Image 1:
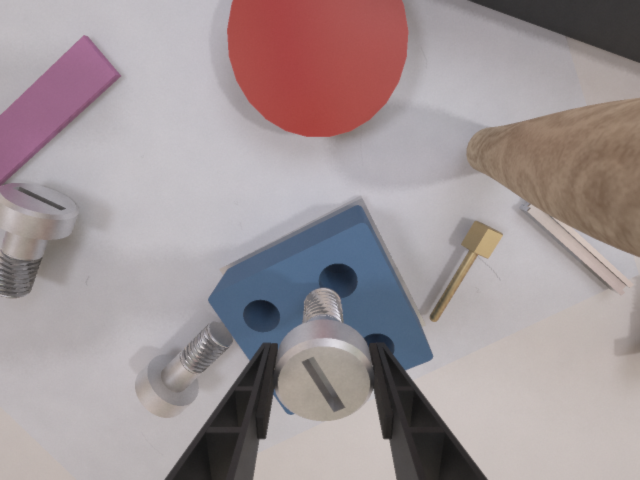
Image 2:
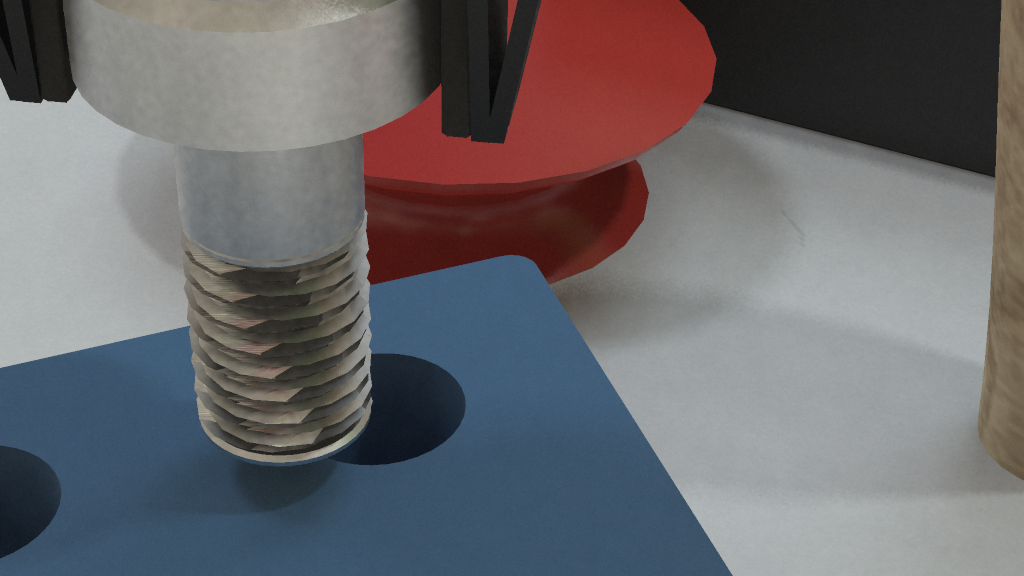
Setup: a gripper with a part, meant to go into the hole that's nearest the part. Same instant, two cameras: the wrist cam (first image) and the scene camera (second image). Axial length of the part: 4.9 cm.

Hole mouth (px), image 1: (338, 281)
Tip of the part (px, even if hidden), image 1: (322, 303)
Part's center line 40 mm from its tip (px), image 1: (323, 365)
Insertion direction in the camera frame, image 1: [0.04, -0.34, 0.94]
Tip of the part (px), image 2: (285, 414)
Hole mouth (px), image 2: (377, 407)
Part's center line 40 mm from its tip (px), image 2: (261, 21)
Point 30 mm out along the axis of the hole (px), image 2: (355, 135)
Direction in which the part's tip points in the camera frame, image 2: [-0.01, 0.81, 0.58]
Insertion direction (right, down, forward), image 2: [0.03, 0.81, 0.58]
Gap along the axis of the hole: 5 mm
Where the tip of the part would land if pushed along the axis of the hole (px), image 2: (290, 458)
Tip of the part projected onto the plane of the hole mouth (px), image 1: (323, 298)
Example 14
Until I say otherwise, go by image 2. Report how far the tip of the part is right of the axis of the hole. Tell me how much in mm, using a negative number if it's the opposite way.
-8
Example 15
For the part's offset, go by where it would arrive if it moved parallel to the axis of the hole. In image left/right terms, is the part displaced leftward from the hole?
Yes
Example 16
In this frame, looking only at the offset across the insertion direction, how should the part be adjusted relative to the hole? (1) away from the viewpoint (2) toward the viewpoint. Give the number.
1
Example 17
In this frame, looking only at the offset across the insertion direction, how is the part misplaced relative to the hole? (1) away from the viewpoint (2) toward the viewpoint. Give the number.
2
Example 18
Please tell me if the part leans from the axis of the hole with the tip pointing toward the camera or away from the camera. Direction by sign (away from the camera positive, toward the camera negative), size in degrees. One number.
0
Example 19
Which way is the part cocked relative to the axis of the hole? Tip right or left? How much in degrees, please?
Left, 2 deg
